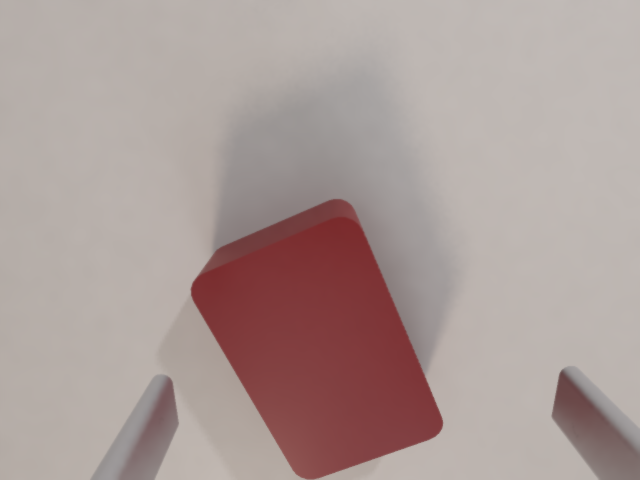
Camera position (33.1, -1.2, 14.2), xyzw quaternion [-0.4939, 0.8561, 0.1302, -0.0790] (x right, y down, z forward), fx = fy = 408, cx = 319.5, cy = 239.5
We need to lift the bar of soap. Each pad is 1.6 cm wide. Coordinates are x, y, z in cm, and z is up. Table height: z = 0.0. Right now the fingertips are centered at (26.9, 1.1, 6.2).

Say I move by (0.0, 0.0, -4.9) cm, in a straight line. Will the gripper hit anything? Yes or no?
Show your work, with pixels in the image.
Path of the gripper's tip: (365, 397) to (349, 304)
Height above the table: 6.2 cm to 1.3 cm
After 3.7 cm, a finger hits the bar of soap at (209, 307).
Answer: Yes
